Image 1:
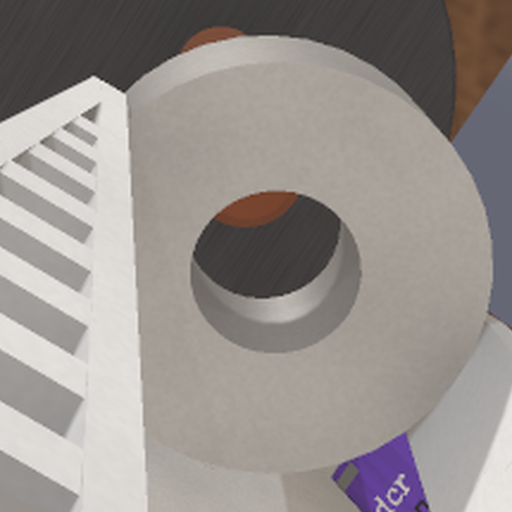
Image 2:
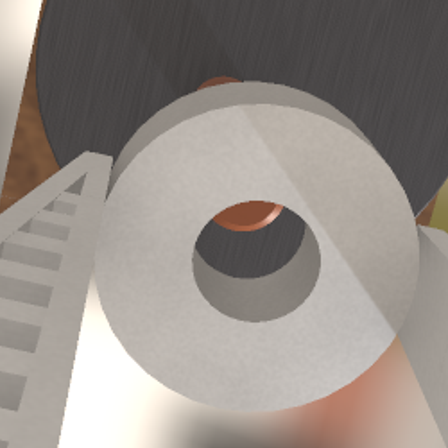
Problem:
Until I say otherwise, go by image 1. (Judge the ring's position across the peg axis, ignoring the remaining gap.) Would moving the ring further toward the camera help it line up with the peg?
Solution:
Yes
